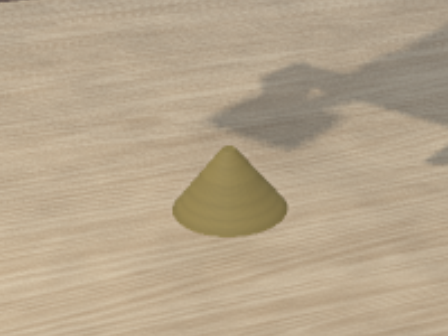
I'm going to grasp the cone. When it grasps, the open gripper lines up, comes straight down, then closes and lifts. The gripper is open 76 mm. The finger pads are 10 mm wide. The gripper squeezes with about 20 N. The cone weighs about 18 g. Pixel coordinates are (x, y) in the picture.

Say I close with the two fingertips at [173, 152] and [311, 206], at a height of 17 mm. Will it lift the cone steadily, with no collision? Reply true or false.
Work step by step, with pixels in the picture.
Way in: clear.
The fingers overlap it by 11 mm from their tips.
They meet a corner or a slope.
That's too steep for friction to hold.
Answer: false
